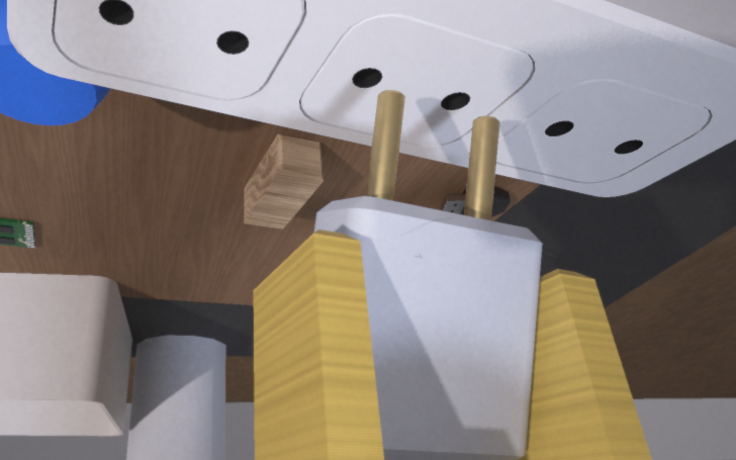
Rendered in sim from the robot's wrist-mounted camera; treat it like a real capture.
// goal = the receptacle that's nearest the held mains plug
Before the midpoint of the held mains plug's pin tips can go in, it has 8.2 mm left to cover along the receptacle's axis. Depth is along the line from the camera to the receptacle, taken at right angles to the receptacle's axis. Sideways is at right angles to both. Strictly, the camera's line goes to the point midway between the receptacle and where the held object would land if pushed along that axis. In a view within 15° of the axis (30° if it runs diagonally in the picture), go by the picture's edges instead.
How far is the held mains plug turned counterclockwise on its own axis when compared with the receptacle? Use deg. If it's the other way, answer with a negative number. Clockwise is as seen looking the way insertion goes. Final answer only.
0
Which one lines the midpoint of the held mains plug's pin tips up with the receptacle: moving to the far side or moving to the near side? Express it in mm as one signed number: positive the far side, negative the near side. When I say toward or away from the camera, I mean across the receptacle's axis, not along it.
+4.4
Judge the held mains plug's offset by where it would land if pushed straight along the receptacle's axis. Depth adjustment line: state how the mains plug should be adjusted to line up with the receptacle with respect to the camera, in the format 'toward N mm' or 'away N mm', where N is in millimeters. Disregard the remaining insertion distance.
away 4.4 mm
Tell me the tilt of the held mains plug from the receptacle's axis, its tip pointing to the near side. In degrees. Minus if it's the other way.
+18
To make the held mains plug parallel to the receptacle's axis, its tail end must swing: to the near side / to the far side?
Near side
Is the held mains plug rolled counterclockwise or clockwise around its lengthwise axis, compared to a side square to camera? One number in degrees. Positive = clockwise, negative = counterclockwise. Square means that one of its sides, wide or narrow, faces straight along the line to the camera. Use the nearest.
+35
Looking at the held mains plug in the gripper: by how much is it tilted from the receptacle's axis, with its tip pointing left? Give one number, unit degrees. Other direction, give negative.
-16
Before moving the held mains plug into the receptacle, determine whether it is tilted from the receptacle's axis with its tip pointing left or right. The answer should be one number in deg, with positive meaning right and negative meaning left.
+16
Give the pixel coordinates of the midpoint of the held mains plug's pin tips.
[440, 106]
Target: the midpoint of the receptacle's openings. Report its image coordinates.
[412, 90]
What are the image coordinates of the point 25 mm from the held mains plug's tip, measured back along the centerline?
[425, 254]
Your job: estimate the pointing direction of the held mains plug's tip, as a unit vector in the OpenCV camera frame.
[0.14, -0.98, 0.13]
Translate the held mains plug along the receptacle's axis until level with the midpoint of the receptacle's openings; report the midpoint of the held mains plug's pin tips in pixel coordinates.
[432, 69]
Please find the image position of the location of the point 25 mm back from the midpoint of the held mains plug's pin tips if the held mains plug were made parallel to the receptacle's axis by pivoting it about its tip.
[469, 241]
